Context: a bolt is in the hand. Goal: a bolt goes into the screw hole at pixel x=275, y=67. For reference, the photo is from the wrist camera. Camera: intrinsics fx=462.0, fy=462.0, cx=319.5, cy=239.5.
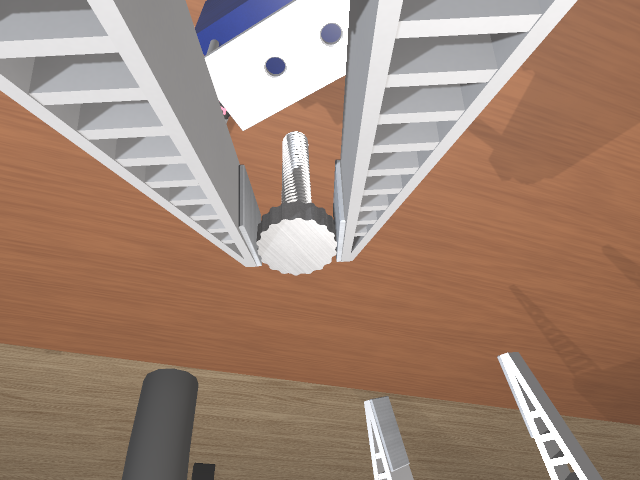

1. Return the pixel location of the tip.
(295, 142)
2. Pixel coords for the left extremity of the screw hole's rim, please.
(265, 67)
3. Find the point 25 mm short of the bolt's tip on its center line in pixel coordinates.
(296, 181)
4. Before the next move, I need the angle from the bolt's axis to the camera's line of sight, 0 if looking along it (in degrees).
32.4
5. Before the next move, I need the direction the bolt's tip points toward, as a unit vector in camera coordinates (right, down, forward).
[-0.05, -0.70, 0.71]
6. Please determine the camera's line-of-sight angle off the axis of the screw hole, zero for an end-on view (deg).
24.0
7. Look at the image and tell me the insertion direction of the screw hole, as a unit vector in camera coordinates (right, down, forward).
[-0.05, -0.70, 0.71]
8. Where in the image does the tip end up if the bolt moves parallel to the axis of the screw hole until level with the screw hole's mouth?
(293, 51)
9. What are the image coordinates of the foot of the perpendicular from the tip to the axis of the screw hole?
(270, 160)
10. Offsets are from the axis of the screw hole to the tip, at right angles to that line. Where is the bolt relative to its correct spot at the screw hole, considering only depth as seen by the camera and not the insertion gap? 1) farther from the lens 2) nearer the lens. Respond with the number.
2
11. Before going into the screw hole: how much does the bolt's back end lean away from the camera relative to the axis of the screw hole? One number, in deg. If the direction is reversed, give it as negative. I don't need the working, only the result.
0.0
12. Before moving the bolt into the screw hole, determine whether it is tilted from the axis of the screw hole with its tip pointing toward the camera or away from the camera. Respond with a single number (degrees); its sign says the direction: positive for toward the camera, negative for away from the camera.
0.0
